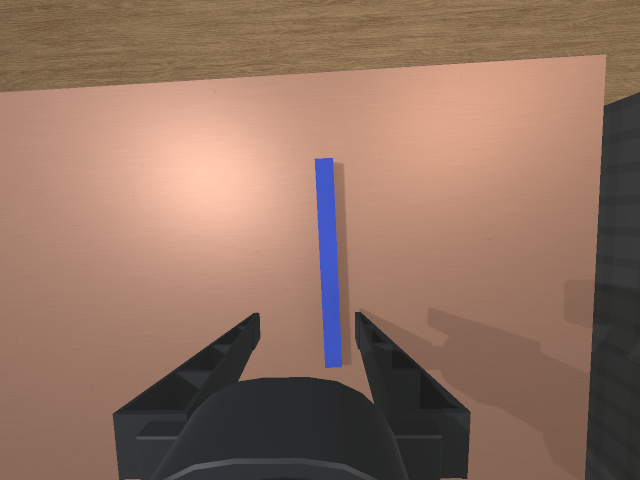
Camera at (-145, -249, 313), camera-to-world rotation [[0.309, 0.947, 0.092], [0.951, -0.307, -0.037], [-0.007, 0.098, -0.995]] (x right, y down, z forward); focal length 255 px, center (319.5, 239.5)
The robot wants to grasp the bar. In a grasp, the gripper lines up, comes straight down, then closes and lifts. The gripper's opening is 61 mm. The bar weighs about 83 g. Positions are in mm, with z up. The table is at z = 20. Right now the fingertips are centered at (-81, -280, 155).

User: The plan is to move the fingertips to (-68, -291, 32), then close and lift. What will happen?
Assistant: A finger hits the bar on the way in.
